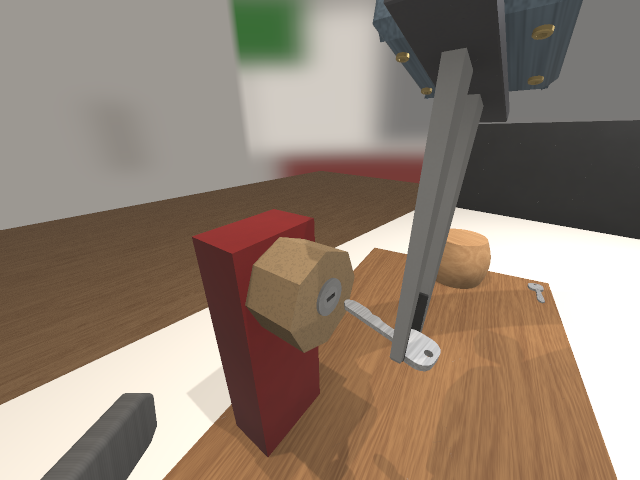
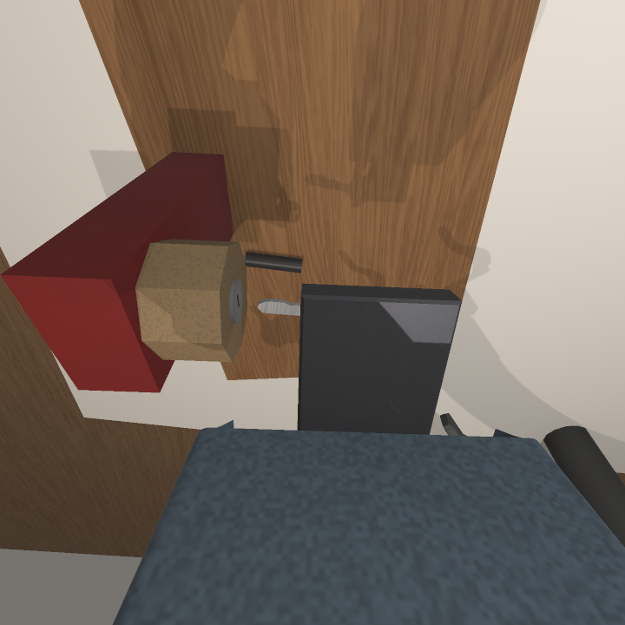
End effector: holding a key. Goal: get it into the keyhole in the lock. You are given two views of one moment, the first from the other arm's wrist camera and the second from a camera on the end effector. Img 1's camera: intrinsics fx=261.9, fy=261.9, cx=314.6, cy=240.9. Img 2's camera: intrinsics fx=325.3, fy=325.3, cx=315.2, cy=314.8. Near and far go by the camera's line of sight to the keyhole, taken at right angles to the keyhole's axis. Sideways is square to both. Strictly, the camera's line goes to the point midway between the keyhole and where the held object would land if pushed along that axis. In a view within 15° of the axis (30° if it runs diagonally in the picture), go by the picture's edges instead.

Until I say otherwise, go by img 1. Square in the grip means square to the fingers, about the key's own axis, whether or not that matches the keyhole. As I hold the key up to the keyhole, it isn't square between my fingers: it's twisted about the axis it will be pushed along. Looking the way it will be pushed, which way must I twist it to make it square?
Clockwise
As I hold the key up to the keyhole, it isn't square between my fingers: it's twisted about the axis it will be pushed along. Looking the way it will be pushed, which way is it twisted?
Counterclockwise
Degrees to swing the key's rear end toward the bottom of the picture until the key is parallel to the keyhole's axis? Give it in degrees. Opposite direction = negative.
-10
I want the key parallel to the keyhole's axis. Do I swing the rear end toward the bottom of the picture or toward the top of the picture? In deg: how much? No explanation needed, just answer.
up, 10°
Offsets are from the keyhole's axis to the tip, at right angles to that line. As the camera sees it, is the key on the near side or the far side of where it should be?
the near side
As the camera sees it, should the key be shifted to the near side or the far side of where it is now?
the far side
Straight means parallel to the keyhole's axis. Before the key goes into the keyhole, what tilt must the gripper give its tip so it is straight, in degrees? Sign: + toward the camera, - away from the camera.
+2°
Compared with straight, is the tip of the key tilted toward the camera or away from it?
The tip is tilted 2° away from the camera.
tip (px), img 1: (345, 301)
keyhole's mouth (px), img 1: (330, 297)
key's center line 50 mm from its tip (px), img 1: (430, 358)
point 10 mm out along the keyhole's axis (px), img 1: (345, 303)
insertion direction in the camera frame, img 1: [-0.78, -0.23, 0.58]
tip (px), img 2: (258, 305)
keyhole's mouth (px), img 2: (238, 301)
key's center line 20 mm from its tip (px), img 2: (295, 308)
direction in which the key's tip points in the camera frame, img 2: [-0.98, -0.08, -0.18]
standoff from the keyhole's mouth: 10.7 mm
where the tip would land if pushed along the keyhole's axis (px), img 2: (237, 304)
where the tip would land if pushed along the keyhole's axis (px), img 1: (330, 295)
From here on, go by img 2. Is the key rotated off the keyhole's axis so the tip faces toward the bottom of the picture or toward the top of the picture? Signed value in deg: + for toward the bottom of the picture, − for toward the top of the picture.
-2
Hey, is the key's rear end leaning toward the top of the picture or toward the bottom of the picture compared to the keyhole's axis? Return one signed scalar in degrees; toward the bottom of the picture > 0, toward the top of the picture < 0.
2
